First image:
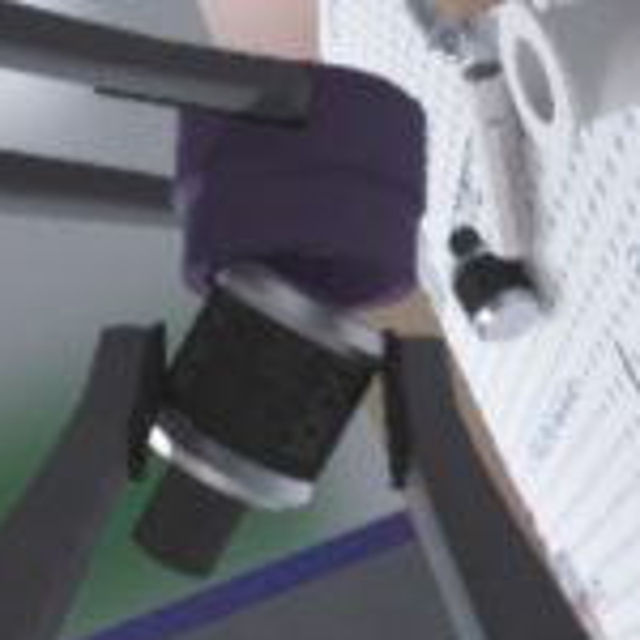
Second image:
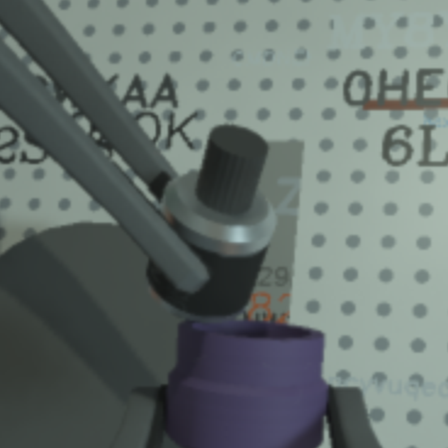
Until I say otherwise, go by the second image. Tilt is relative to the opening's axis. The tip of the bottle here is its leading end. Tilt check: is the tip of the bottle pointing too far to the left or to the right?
left

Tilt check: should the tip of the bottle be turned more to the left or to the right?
right

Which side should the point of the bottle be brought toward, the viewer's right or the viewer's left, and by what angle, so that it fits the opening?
The viewer's right, 11°

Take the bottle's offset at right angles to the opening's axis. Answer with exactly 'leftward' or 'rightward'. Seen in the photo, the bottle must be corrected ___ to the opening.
rightward

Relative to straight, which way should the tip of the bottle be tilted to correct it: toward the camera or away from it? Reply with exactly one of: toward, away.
toward

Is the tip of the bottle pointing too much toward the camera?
No

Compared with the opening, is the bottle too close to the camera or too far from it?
Too far
